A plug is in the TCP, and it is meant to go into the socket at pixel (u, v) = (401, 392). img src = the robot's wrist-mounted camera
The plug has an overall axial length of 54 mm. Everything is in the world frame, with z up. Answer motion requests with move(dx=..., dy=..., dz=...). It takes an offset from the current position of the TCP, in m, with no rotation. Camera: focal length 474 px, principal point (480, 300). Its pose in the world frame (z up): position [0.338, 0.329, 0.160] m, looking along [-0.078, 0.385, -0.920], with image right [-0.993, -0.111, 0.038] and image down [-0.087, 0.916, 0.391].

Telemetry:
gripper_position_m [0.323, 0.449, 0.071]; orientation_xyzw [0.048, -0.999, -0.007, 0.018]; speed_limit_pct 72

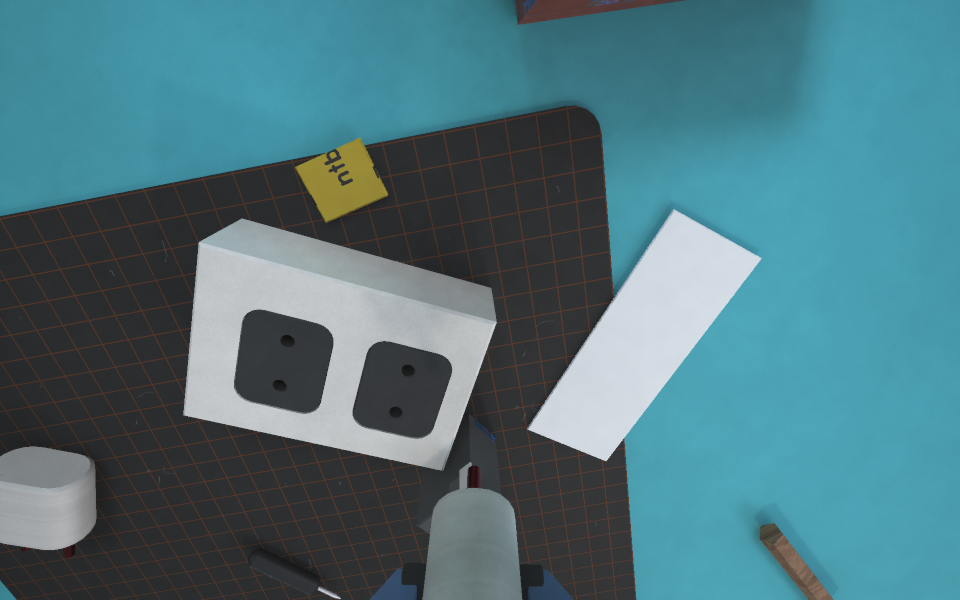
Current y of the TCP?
0.449 m
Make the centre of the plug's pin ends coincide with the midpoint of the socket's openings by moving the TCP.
move(dx=0.028, dy=-0.017, dz=-0.029)
